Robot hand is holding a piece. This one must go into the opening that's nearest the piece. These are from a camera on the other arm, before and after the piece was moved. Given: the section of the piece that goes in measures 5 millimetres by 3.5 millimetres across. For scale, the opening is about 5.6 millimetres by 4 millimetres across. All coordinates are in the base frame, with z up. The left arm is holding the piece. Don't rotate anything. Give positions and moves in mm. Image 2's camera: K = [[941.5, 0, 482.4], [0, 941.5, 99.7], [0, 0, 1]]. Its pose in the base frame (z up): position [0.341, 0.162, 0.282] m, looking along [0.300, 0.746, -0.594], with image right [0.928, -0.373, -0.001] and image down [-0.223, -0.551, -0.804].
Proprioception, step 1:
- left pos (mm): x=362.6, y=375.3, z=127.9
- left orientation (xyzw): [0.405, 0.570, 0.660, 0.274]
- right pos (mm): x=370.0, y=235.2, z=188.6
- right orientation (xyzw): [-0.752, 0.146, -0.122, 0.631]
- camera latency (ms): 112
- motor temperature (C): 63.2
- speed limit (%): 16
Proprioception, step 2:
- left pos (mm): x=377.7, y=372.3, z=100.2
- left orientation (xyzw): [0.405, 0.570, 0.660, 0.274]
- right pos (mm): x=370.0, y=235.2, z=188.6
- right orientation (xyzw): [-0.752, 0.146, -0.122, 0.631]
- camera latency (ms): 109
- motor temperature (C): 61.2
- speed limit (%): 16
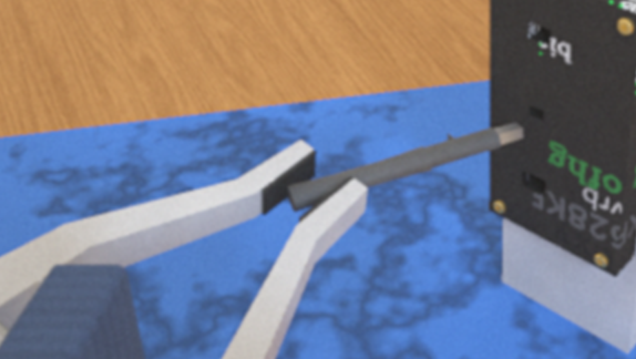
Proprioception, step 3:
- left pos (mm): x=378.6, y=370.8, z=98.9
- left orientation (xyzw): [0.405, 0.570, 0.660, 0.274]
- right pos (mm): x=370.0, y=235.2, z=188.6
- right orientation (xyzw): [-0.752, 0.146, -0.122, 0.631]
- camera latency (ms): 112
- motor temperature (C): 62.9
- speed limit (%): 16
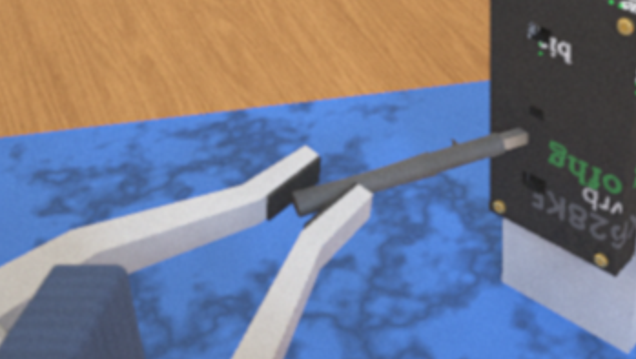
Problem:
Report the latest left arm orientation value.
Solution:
[0.405, 0.570, 0.660, 0.274]
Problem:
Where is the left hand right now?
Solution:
x=378.6, y=370.8, z=98.9
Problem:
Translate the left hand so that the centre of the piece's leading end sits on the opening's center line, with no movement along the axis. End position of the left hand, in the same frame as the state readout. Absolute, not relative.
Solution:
x=379.0, y=370.1, z=104.9
